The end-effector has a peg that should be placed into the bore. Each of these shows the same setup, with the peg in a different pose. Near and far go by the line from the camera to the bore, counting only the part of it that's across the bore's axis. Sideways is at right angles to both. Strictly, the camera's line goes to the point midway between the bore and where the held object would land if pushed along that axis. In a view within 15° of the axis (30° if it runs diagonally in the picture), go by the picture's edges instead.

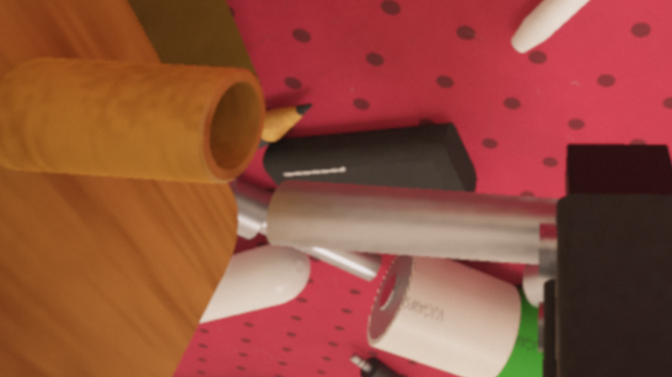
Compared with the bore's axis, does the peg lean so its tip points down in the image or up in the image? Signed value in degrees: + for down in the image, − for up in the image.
0.0

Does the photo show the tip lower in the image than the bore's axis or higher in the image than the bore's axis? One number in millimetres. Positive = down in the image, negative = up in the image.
11.0

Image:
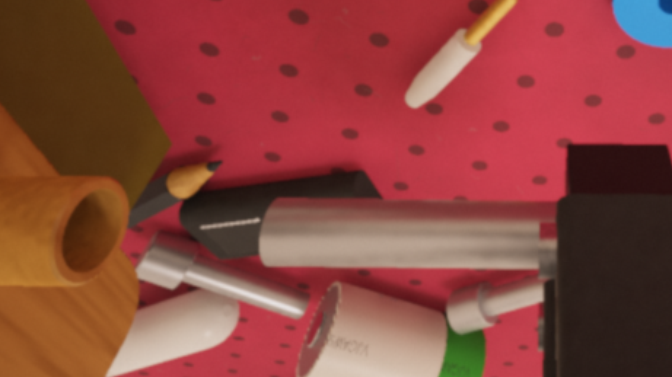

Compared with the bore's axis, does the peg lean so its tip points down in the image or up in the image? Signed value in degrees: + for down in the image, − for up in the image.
0.0

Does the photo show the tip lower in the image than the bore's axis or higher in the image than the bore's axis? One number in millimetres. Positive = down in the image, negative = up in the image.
0.0

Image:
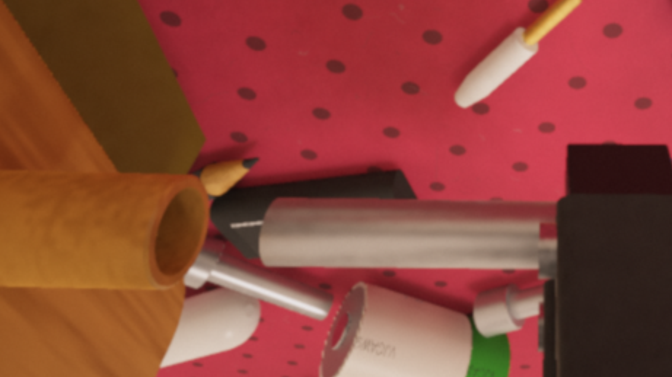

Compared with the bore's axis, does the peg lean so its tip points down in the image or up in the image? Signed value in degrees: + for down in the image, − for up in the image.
0.7

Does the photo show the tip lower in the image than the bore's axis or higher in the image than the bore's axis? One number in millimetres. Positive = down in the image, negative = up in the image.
-0.2

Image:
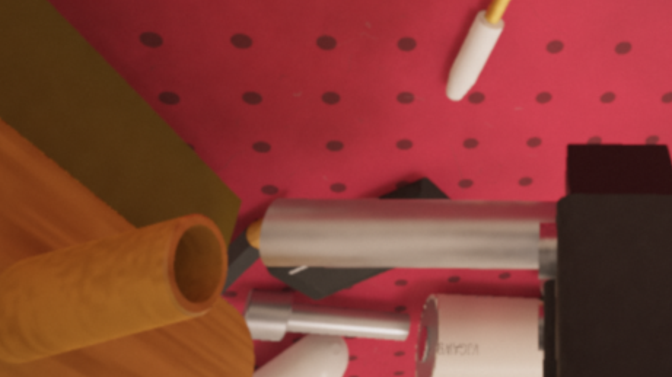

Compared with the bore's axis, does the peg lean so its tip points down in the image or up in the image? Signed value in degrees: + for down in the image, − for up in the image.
-15.0

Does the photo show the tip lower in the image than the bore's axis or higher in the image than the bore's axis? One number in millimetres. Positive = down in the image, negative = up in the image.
-1.6

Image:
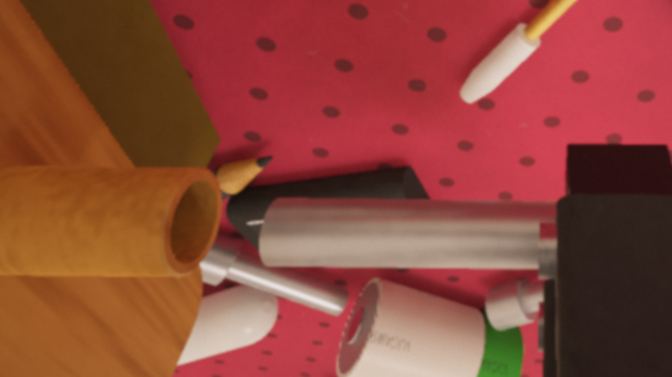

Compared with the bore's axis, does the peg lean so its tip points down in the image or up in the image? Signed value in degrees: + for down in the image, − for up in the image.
0.0

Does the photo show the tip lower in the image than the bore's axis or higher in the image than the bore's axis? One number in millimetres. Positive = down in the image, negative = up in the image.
1.3

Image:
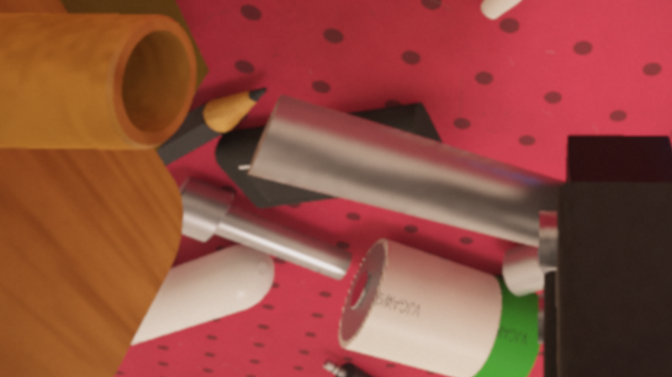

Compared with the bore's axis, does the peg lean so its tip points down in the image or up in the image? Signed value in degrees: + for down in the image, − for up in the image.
-16.7

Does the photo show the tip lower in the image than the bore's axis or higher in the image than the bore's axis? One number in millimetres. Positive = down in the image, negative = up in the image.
5.5

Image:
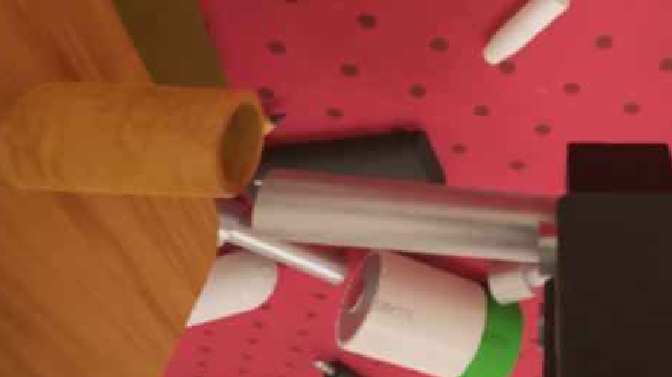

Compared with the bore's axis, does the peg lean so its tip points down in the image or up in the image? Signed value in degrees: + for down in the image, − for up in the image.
-2.8

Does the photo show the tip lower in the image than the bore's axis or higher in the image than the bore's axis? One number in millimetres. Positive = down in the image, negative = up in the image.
7.8
